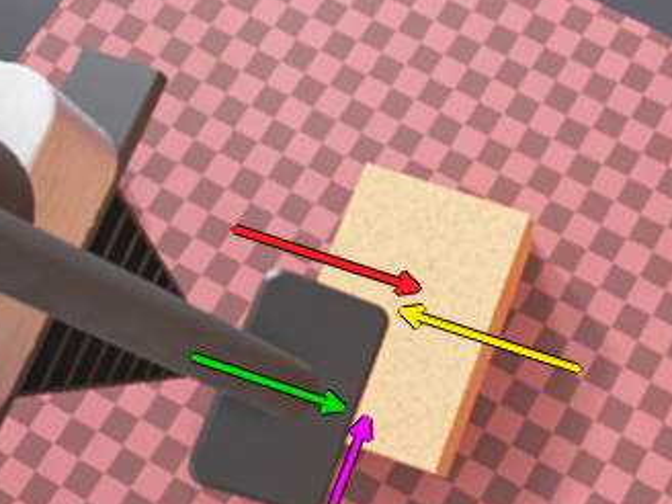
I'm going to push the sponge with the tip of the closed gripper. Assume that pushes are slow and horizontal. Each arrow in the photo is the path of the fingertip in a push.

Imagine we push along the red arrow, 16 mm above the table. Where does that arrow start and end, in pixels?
From [235, 229] to [416, 288]

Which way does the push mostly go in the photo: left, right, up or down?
right

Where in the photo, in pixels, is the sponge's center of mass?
[406, 320]

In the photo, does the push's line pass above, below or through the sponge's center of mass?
Above it

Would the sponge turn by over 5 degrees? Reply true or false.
true
